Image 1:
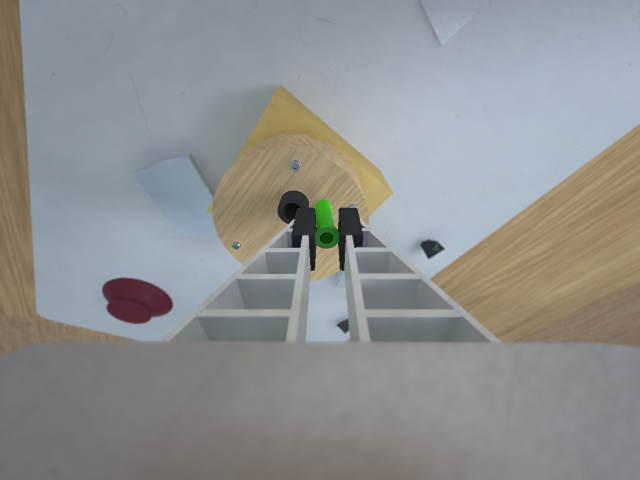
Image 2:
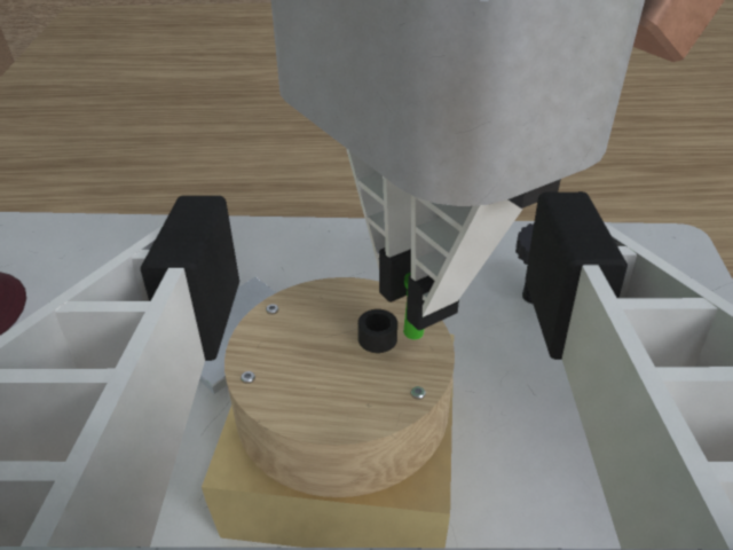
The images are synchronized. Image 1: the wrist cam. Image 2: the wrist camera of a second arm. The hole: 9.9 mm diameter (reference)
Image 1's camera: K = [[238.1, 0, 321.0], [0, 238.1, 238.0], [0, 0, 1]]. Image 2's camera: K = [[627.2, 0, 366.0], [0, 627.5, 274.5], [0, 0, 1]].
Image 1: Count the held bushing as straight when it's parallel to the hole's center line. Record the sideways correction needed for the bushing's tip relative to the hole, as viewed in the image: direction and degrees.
Right, 3°
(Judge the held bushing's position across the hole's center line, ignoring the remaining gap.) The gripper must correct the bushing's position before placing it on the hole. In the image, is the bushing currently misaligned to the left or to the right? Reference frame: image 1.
To the right
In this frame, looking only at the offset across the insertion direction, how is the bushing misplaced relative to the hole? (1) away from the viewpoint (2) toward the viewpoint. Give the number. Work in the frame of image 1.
2
